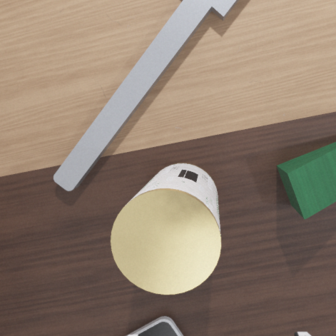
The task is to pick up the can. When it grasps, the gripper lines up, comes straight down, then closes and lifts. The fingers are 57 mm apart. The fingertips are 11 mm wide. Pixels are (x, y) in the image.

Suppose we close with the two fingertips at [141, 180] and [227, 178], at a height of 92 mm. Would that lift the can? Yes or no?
No
